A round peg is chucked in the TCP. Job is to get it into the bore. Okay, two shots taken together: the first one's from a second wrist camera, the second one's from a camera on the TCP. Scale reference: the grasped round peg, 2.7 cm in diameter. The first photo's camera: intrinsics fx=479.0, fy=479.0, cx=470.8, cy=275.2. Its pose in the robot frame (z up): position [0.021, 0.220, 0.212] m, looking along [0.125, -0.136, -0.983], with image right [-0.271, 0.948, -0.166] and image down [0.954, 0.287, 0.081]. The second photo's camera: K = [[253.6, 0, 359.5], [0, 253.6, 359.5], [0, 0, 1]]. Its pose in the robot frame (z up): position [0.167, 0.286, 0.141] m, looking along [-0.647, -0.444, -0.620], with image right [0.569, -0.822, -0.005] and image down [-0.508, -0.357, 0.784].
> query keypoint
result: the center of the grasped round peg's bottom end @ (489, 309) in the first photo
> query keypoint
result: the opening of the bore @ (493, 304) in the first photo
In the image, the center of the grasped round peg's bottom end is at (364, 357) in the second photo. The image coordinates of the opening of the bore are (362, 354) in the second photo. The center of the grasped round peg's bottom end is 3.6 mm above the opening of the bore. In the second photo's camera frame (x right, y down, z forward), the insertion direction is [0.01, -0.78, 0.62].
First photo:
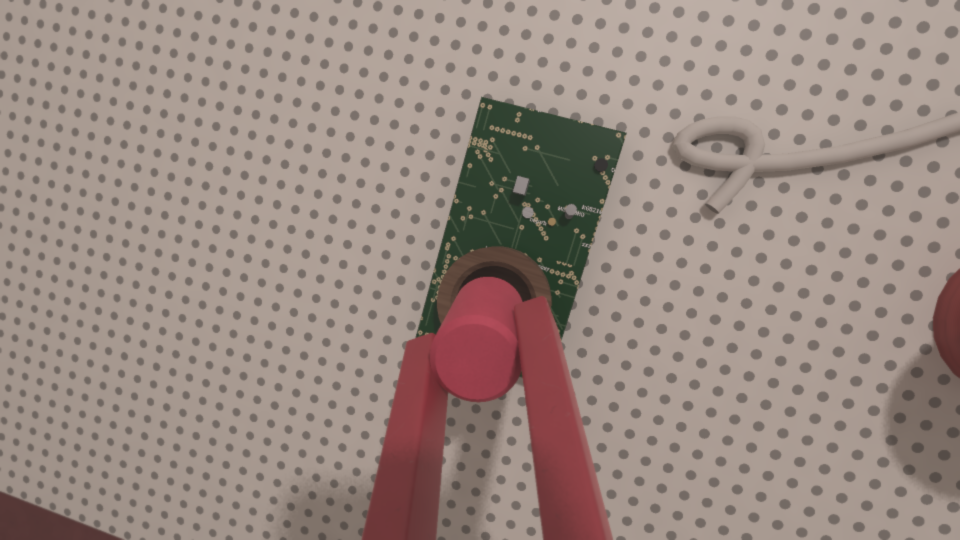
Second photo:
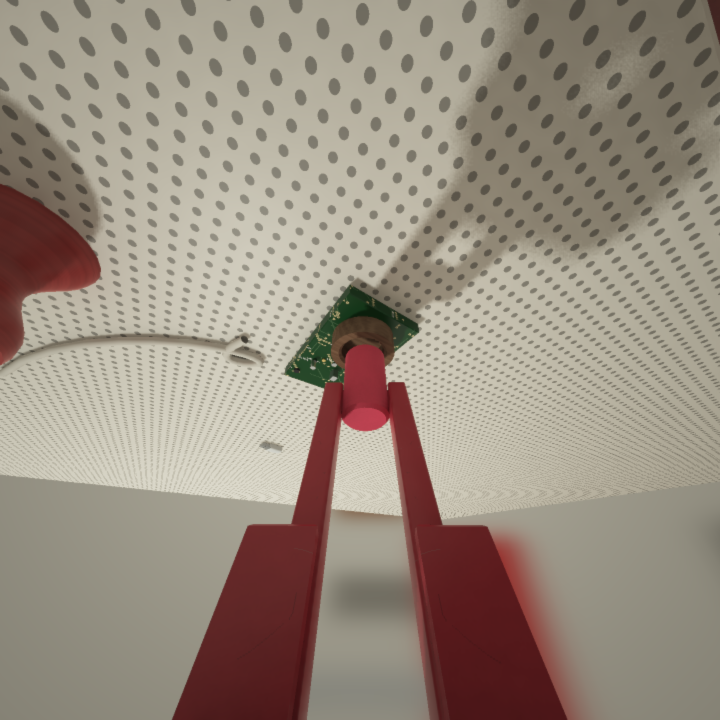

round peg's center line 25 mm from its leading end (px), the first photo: (483, 330)
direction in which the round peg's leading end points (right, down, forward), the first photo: [0.11, -0.22, 0.97]
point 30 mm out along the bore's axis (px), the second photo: (362, 390)
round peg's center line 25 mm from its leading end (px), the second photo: (365, 384)
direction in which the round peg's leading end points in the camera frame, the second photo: [0.01, -0.68, 0.73]
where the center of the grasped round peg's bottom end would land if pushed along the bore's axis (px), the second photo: (364, 353)
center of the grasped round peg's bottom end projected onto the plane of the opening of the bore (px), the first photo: (490, 308)
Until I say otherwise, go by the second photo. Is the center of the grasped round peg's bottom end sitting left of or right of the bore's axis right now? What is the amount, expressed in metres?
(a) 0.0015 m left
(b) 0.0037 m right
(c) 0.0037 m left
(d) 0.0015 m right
d
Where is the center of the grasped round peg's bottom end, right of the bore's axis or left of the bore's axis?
right
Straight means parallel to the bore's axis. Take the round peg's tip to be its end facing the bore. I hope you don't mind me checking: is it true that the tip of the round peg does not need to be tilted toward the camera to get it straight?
No
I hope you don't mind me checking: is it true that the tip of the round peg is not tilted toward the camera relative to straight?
Yes
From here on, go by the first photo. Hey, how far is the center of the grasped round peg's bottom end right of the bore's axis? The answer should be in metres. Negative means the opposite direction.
-0.0011
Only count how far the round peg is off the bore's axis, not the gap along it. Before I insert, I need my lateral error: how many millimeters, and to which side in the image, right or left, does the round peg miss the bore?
1.1 mm, left
